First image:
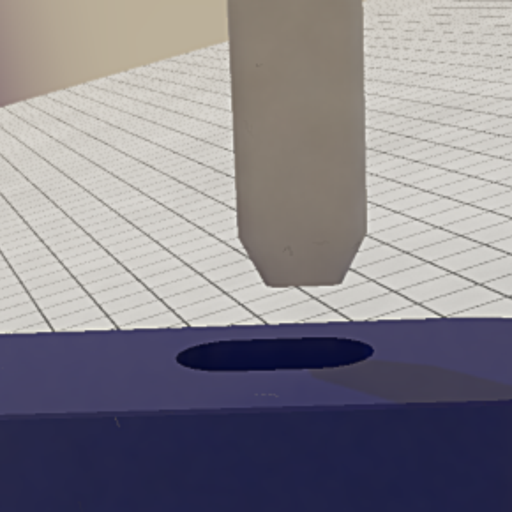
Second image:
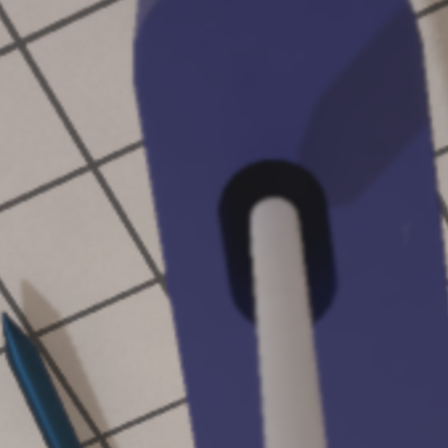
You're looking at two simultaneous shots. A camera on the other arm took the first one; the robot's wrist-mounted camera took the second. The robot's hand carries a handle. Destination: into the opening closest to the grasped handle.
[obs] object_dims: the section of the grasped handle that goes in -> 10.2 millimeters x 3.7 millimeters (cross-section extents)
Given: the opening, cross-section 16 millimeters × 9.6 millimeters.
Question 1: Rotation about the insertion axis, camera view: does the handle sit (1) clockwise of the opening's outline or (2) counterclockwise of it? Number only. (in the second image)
1
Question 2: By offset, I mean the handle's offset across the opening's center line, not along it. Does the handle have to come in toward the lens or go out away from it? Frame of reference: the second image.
out
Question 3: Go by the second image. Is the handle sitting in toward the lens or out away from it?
in
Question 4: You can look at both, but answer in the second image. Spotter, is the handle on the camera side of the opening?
Yes
